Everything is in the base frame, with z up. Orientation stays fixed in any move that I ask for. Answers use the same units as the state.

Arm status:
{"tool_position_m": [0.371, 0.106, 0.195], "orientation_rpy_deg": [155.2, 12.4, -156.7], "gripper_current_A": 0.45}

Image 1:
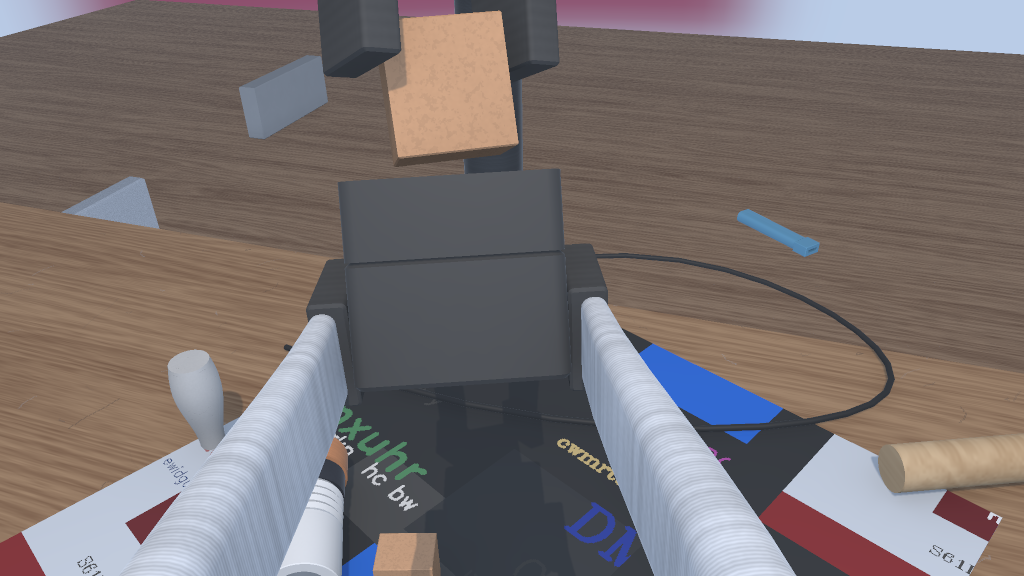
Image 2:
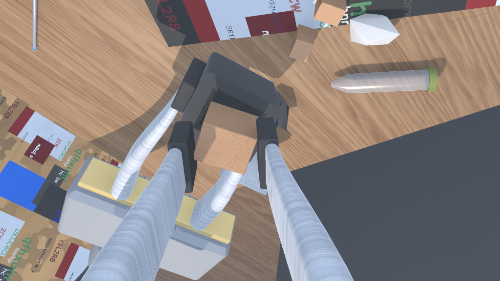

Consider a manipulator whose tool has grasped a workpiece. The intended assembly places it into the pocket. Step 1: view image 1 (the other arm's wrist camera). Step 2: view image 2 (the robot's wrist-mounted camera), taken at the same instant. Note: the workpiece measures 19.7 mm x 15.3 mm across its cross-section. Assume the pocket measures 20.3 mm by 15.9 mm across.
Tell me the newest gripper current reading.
0.45 A
